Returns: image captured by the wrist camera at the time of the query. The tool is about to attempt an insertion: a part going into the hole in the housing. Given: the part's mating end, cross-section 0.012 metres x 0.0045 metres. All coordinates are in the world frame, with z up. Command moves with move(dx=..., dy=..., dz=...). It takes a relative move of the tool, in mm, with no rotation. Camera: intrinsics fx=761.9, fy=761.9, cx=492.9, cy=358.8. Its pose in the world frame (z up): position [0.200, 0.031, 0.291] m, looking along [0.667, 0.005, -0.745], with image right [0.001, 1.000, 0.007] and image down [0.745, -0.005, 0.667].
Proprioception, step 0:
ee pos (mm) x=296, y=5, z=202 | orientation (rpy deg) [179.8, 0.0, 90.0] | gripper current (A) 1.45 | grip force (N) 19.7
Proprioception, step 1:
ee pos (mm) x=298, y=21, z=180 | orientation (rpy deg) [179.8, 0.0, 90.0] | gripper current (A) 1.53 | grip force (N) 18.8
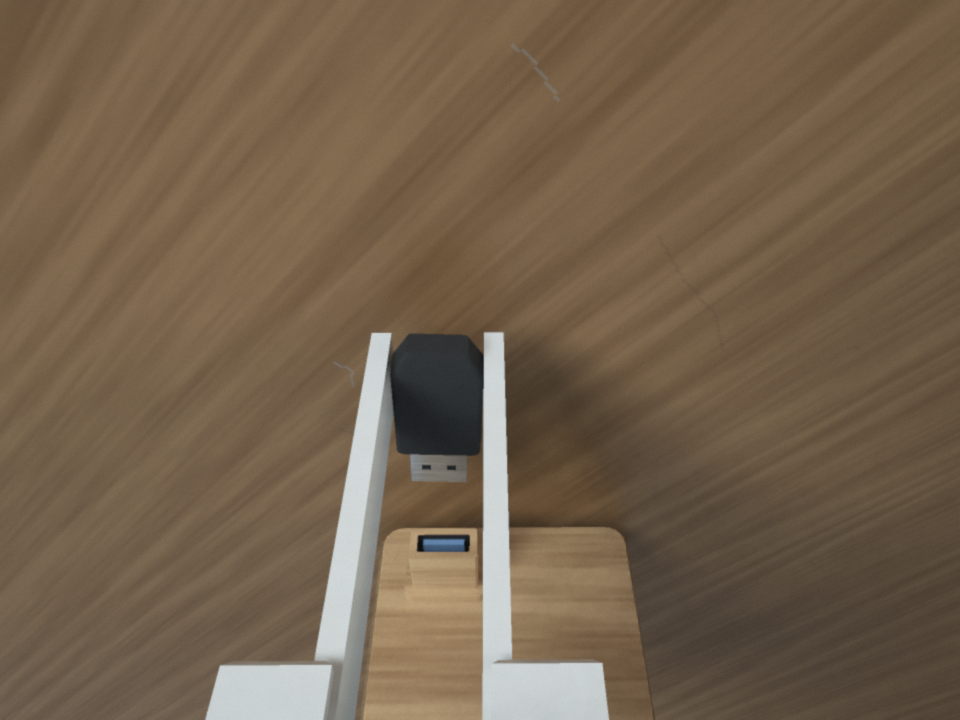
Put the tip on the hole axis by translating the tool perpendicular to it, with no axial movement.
move(dx=0, dy=0, dz=4)
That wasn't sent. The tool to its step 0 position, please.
move(dx=-2, dy=-16, dz=22)
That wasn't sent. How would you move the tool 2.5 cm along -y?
move(dx=0, dy=-25, dz=0)
